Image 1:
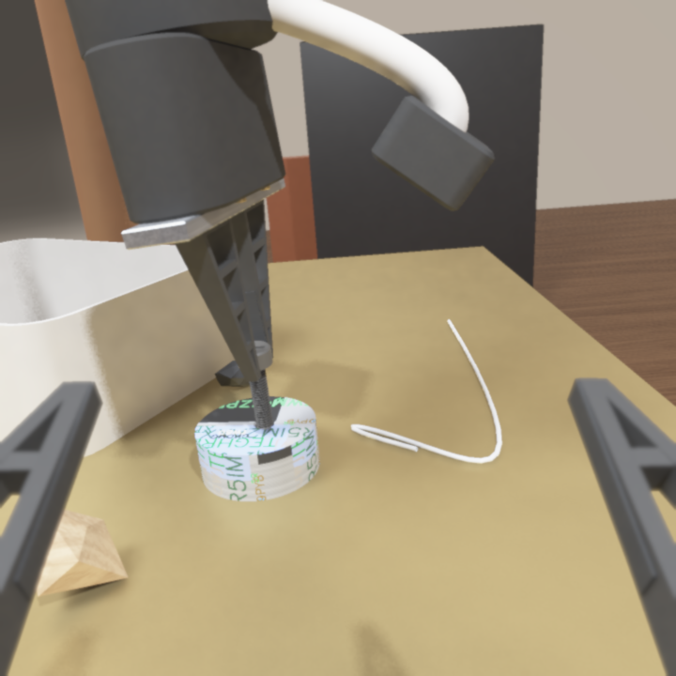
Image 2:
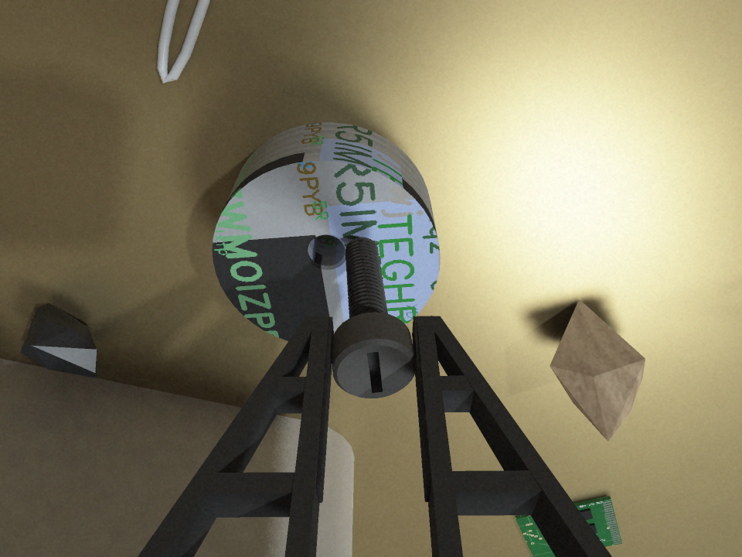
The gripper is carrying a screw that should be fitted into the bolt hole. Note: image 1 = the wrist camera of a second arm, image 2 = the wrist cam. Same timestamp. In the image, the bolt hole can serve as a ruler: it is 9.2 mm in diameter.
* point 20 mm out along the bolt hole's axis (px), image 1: [259, 385]
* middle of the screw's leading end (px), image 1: [265, 425]
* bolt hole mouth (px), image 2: [326, 252]
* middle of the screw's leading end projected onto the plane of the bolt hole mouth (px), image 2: [361, 241]
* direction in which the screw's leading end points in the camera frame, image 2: [-0.08, -0.60, 0.80]
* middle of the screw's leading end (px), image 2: [361, 250]
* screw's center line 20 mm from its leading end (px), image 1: [259, 387]
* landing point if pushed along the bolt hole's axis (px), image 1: [266, 432]
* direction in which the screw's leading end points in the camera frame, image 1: [0.08, 0.91, 0.42]
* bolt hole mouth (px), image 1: [264, 423]
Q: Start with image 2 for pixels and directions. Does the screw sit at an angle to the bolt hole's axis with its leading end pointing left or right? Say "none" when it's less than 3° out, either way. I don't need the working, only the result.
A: left
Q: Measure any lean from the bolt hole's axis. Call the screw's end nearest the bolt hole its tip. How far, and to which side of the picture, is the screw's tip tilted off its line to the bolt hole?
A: 4° to the left
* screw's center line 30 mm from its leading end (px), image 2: [371, 336]
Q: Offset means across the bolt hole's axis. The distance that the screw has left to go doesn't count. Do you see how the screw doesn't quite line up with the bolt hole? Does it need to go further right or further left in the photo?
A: It needs to go further left.
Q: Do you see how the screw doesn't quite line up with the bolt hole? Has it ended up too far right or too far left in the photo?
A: It's ended up too far right.
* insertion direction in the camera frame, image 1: [0.07, 0.93, 0.35]
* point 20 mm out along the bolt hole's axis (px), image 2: [320, 303]
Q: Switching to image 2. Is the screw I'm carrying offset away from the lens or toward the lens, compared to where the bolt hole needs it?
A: It's offset toward the lens.
